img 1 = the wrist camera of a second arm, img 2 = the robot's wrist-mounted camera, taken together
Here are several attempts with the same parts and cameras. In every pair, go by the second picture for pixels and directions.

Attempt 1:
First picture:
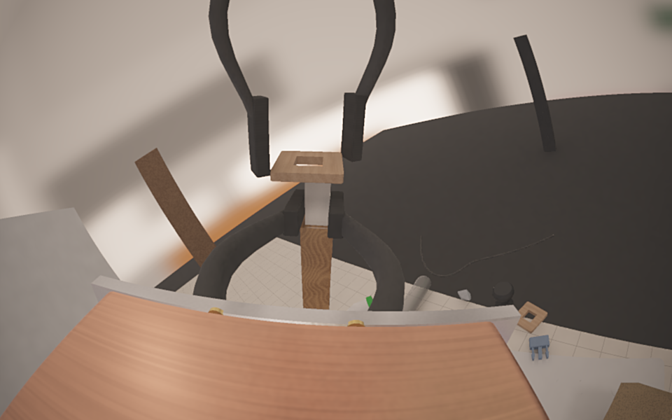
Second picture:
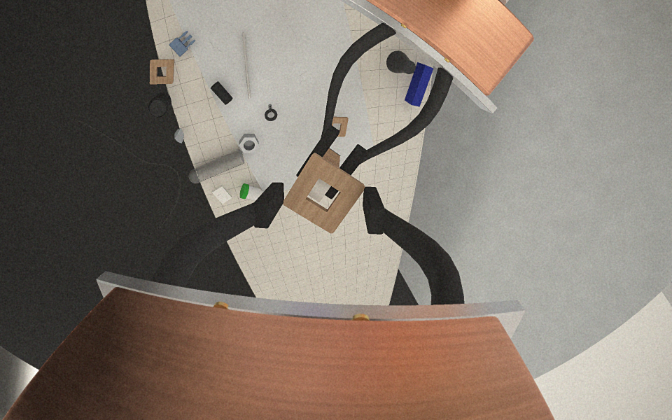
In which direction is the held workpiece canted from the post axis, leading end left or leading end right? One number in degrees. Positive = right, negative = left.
0
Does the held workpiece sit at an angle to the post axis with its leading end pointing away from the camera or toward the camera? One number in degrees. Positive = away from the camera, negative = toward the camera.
0
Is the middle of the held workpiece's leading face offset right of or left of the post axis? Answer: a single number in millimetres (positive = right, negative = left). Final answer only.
5.9
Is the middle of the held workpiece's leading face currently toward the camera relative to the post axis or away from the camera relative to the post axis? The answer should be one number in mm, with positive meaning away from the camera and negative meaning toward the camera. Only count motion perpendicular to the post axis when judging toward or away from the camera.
2.0
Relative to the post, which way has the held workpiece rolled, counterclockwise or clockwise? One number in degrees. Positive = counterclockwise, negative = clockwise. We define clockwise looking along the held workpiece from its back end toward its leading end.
2
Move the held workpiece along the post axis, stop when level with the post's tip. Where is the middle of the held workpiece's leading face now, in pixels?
(323, 192)
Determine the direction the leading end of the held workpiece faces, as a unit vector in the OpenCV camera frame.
[0.02, -0.37, 0.93]

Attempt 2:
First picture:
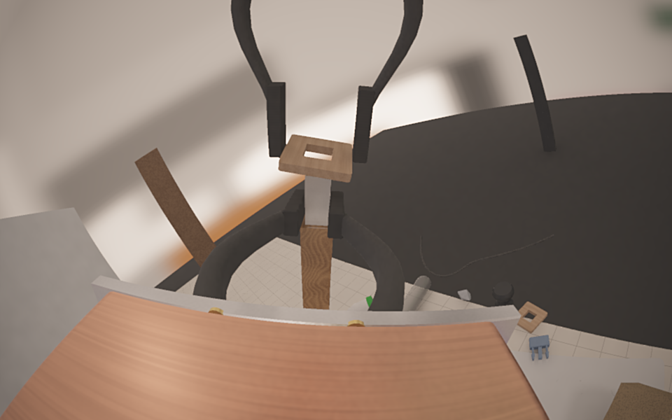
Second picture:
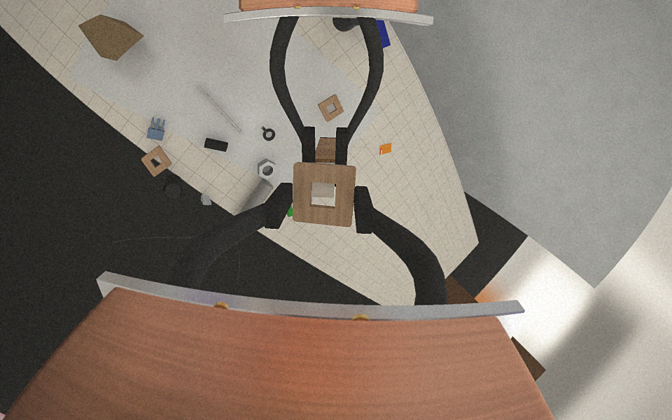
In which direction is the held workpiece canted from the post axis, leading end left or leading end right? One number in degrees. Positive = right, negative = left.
8
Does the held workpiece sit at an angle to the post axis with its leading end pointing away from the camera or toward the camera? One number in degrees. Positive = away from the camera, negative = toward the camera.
8
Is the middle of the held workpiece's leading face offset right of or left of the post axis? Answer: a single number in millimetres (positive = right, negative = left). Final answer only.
1.4
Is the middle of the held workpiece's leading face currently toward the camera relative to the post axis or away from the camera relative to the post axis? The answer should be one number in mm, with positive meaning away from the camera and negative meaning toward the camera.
1.3
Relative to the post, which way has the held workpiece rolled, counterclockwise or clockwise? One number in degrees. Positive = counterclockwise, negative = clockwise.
-1
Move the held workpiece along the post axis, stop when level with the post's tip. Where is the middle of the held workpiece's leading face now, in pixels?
(324, 189)
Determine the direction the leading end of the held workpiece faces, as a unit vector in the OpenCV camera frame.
[0.13, -0.32, 0.94]

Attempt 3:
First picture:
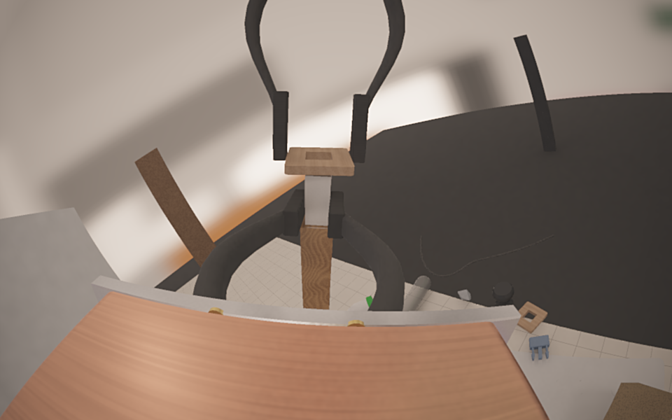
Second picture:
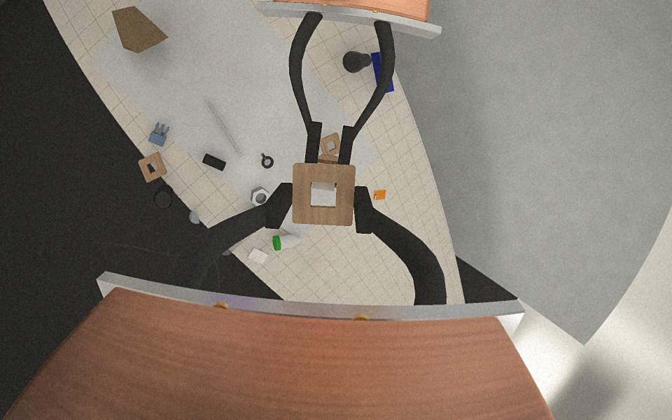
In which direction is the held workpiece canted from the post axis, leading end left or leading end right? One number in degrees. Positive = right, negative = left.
0
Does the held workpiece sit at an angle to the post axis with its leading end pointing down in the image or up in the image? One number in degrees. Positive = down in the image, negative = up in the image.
-1
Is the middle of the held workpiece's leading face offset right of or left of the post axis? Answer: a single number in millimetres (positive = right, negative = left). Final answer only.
-0.4
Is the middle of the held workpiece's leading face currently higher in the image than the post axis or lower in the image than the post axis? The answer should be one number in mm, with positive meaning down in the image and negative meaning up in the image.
10.1
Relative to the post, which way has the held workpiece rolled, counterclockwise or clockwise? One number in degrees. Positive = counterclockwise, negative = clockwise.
5
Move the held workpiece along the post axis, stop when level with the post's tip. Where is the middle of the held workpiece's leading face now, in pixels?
(323, 193)
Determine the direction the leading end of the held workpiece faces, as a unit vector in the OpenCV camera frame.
[0.01, -0.27, 0.96]

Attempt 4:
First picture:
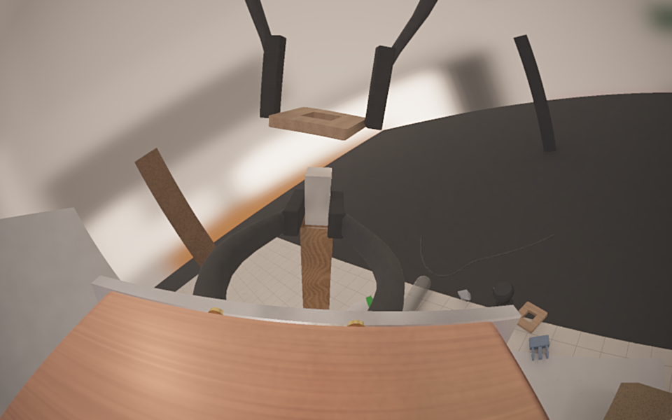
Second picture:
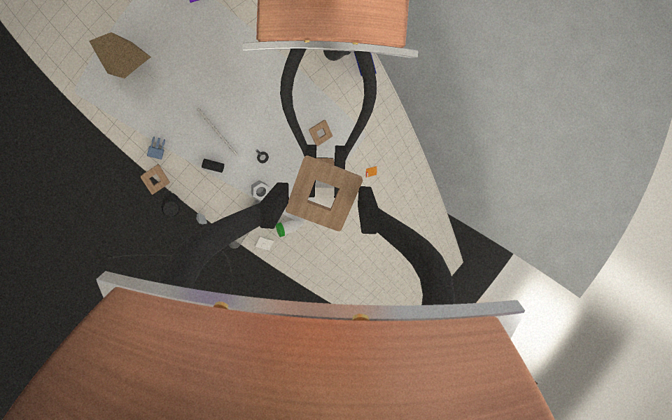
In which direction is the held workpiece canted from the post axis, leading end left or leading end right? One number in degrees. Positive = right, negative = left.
4
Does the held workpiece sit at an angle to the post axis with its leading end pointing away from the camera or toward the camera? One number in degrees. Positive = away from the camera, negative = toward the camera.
0
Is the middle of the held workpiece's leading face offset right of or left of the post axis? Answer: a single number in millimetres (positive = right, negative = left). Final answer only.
-0.6
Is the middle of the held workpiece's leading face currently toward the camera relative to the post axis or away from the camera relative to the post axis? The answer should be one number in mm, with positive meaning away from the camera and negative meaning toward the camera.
-13.3
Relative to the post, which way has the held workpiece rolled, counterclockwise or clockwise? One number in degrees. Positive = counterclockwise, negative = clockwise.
-19
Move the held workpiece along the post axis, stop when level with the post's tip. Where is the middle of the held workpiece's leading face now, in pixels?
(323, 181)
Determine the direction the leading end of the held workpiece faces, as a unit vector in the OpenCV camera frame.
[0.02, -0.37, 0.93]

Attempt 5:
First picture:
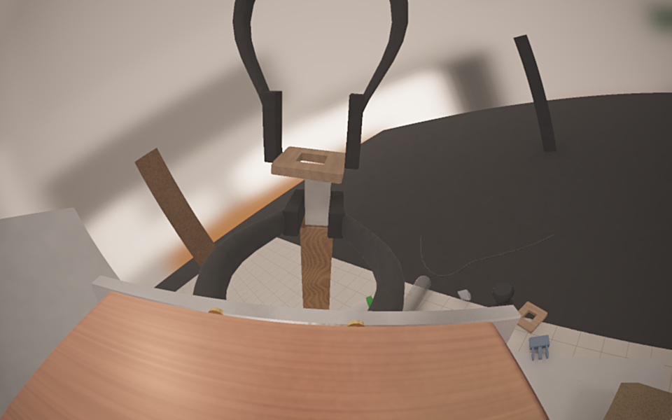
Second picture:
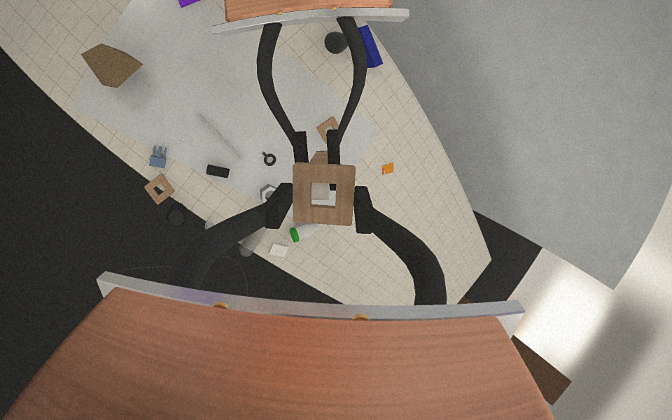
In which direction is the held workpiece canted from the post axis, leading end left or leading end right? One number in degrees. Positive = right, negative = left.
3
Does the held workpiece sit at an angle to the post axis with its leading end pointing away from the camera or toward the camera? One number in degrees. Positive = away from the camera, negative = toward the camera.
-1
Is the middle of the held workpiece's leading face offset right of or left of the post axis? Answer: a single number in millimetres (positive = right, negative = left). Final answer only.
5.3
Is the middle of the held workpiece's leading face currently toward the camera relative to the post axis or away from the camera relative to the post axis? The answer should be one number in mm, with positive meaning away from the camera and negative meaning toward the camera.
0.5
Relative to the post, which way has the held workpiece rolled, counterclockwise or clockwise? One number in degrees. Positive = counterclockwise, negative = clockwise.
-5
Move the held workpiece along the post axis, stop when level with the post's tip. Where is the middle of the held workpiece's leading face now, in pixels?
(324, 192)
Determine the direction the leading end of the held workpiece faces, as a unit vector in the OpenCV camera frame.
[0.08, -0.36, 0.93]
